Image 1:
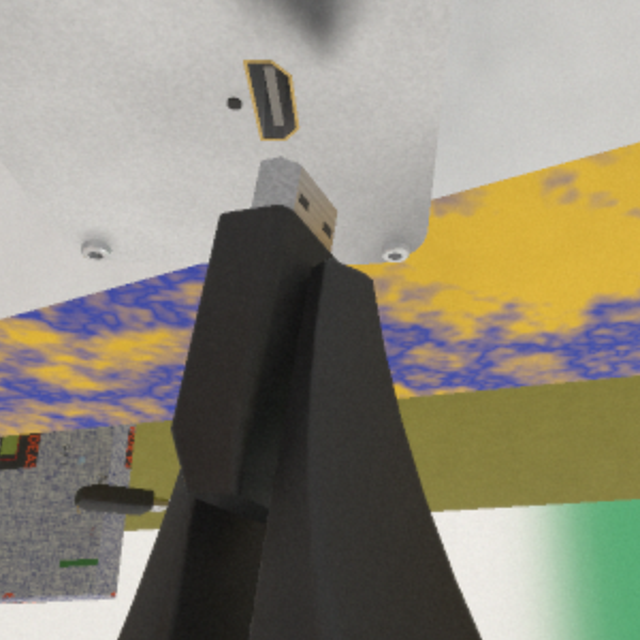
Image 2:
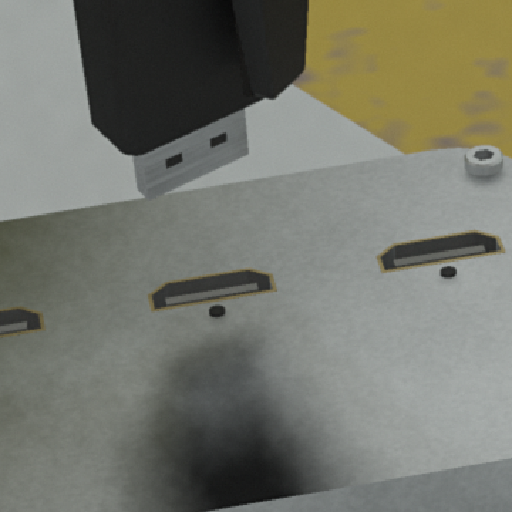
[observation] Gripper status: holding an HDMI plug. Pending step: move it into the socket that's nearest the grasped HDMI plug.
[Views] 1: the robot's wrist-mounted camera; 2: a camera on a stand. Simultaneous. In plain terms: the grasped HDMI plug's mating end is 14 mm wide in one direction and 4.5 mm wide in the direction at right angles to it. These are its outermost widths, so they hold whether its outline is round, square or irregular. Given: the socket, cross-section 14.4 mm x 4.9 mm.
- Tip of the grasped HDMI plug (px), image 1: [305, 190]
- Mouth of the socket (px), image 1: [274, 103]
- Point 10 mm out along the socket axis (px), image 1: [270, 165]
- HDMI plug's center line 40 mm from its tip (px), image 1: [248, 497]
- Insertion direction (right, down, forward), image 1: [-0.02, -0.93, 0.36]
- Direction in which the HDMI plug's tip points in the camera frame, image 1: [0.11, -0.93, 0.35]
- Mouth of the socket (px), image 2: [211, 288]
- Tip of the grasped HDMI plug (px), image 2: [189, 169]
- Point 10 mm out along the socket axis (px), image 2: [202, 218]
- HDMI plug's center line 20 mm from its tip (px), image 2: [173, 30]
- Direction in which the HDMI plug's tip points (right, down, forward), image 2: [0.06, 0.68, 0.73]
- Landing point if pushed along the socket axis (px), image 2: [202, 267]
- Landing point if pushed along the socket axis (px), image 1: [308, 101]
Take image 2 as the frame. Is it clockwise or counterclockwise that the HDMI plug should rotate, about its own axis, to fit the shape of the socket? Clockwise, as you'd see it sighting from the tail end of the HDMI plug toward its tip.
Clockwise
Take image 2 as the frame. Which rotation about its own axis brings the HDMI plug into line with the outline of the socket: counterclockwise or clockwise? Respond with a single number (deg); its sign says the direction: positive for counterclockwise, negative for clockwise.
-24
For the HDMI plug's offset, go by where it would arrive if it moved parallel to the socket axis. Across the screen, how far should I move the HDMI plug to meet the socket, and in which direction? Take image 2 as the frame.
0.7 mm to the right
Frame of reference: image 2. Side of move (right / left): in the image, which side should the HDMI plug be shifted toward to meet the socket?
Right
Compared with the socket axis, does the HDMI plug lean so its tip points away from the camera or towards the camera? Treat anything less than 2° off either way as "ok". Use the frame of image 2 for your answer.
Away
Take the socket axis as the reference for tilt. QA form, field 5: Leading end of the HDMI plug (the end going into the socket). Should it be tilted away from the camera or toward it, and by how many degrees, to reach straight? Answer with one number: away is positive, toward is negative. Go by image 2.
-7°
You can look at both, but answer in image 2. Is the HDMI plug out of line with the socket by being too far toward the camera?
No
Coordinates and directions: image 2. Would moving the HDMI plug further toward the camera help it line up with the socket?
Yes
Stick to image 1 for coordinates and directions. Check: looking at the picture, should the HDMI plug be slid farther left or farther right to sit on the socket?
Farther left
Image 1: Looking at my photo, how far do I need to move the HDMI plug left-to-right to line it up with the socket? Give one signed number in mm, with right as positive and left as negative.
-4.6 mm
